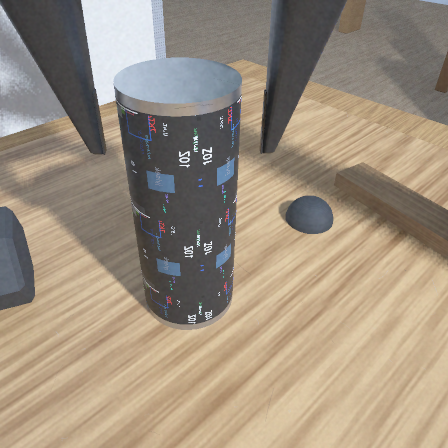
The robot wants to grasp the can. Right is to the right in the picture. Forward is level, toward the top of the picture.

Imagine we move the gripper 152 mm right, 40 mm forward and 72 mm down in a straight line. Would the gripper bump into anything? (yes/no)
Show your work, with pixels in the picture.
Path of the gripper's tip: [183, 152] to [424, 223]
Height above the table: 99 mm to 26 mm
After 10 mm, a finger hits the can at [126, 160].
Answer: yes
